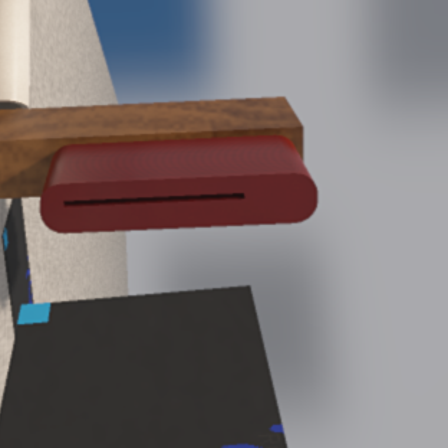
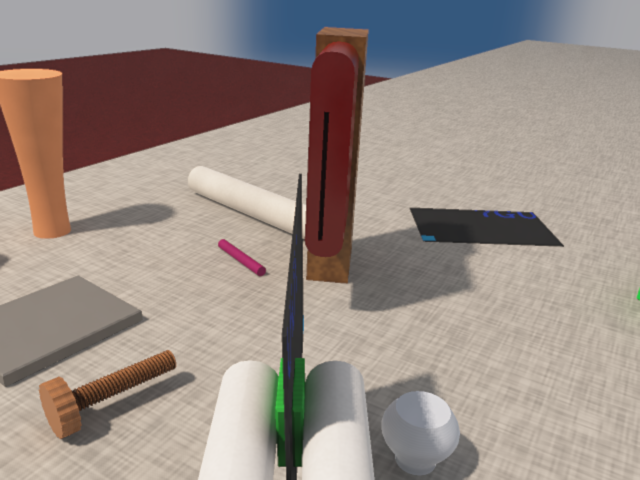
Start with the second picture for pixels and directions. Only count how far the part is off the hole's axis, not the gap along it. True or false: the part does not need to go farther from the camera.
True
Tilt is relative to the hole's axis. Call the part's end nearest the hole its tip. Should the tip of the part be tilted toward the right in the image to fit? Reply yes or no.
yes
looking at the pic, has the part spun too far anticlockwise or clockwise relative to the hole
anticlockwise
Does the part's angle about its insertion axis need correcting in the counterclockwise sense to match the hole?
No.
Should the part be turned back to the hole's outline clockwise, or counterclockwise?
clockwise
